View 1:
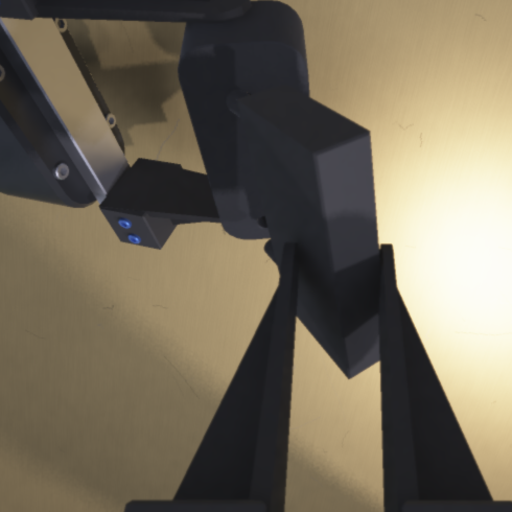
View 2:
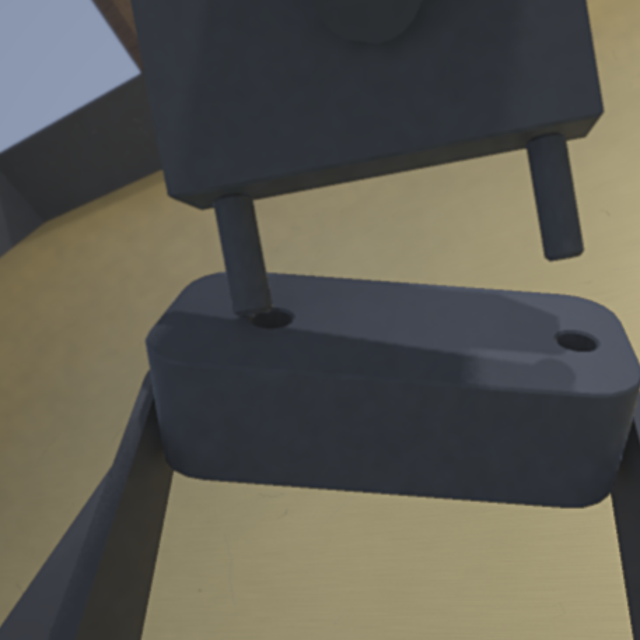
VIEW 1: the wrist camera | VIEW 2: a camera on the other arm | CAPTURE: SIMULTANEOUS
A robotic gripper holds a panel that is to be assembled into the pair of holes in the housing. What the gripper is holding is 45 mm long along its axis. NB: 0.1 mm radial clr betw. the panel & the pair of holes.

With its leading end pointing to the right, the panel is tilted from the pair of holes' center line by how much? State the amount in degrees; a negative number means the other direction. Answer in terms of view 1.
-25
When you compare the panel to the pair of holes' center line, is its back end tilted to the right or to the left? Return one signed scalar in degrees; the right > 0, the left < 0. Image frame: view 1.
+25
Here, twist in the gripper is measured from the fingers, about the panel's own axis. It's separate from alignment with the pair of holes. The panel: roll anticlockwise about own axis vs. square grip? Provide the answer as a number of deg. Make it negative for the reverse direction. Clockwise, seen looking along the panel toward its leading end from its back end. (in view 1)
+8
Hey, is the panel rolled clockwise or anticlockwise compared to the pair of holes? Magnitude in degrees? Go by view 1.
1° anticlockwise
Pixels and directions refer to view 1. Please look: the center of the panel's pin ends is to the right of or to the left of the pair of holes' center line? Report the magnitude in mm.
0.4 mm left
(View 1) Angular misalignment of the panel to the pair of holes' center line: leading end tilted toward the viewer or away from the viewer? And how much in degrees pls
20° away
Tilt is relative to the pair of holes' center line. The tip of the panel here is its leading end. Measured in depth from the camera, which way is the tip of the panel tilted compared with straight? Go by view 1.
Away from the camera
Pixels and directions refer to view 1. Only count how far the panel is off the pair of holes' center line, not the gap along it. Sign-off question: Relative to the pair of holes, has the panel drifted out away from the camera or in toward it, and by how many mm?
In toward the camera, 2.6 mm
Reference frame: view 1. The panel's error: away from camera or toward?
Toward the camera.
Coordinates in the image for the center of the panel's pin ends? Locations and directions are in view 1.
[255, 179]
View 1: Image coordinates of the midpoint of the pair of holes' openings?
[257, 170]
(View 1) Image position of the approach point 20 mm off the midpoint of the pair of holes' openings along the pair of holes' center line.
[257, 230]
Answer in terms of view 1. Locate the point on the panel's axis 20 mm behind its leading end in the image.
[294, 215]
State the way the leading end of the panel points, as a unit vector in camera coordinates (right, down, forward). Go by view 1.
[-0.55, -0.46, 0.69]
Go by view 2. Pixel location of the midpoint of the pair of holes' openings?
[424, 329]
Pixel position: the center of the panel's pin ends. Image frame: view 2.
[407, 287]
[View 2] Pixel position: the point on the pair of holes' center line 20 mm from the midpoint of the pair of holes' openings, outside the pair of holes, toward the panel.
[435, 182]
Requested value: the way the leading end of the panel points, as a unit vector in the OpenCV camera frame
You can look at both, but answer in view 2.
[0.17, 0.98, 0.04]
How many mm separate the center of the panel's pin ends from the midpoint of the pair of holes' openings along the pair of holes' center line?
6.0 mm
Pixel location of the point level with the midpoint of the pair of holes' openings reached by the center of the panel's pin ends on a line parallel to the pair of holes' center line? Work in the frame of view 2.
[404, 327]
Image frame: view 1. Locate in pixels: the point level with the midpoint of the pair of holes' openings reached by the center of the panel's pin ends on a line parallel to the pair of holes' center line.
[256, 163]
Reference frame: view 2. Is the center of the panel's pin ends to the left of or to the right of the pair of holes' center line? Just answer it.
left
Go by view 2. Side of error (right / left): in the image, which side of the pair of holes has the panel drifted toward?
Left
